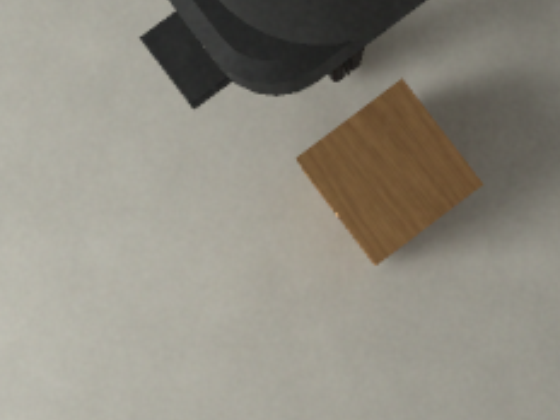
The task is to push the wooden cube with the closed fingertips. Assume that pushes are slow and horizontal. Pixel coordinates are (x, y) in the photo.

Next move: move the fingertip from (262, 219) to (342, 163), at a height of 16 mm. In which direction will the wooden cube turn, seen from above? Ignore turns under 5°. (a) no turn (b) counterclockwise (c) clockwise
c
